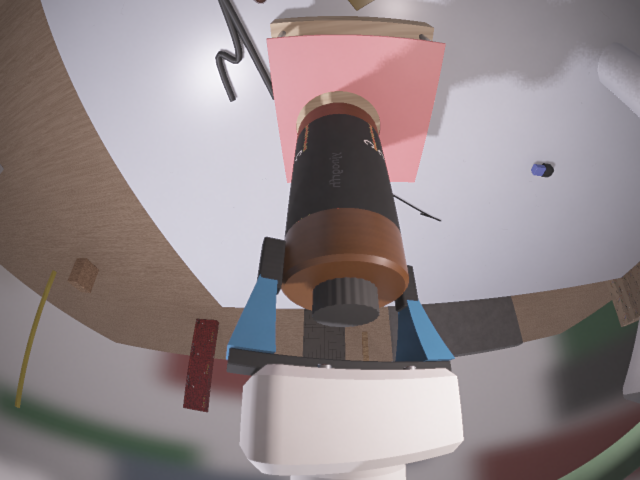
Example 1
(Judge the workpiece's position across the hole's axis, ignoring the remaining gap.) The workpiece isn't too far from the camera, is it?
Yes, it is.

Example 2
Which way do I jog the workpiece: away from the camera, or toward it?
toward

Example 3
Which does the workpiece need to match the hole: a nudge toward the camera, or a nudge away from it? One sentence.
It needs a nudge toward the camera.
